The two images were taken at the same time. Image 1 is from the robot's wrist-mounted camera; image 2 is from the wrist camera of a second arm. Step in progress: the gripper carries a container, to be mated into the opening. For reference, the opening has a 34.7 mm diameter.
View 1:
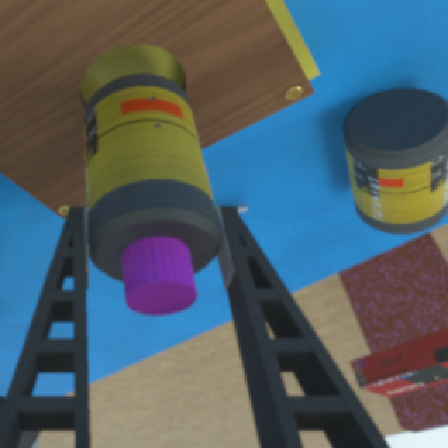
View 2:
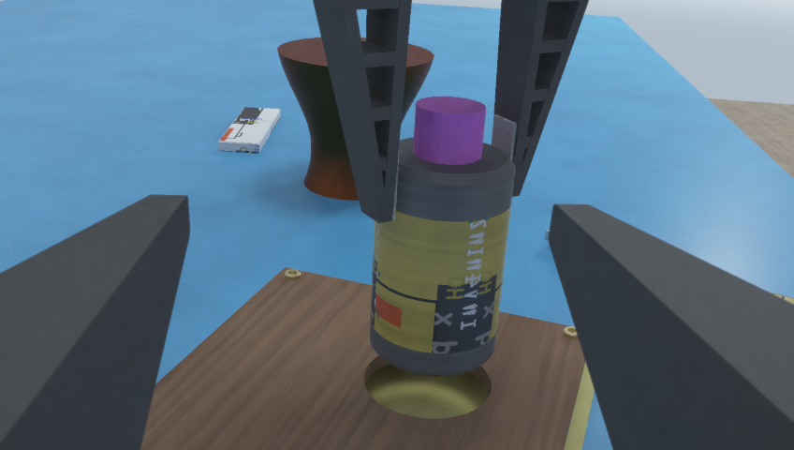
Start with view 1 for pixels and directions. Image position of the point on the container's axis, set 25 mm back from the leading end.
[143, 171]
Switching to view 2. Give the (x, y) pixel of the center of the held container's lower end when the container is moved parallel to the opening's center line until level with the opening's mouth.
[428, 380]
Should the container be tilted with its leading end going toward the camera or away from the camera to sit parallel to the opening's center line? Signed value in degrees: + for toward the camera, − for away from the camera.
0.0
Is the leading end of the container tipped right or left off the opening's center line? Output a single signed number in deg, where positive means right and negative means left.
0.0
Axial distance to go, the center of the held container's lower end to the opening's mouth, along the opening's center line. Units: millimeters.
10.8 mm
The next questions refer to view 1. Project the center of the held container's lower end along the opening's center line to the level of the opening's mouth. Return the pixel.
[133, 91]
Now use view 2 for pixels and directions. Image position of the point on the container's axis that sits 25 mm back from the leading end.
[438, 261]
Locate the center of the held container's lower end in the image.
[431, 346]
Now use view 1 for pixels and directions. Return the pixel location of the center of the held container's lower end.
[135, 113]
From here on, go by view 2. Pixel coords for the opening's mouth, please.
[427, 379]
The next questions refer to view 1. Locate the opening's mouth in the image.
[132, 90]
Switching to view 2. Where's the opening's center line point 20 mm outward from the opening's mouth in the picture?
[432, 315]
